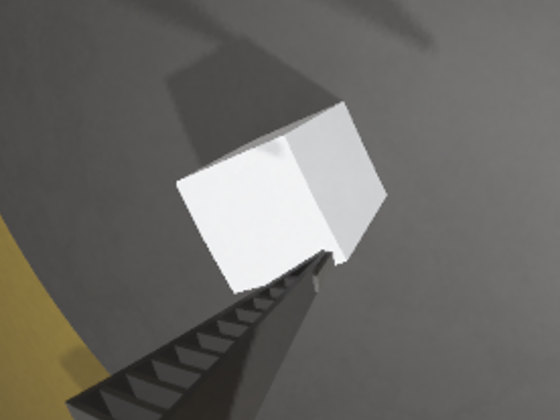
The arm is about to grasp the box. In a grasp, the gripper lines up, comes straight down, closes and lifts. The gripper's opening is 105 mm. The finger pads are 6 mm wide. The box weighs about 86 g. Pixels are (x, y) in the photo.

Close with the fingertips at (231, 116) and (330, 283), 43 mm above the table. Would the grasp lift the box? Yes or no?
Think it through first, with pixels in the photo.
Way in: clear.
The fingers overlap it by 41 mm from their tips.
Width at the pads: 61 mm
Once gripped, the pads press on it head-on.
Weight: about 86 g
Center of mass: (290, 191), 10 mm horizontally from the middle of where it's gripped
The pads can hold that.
Answer: Yes
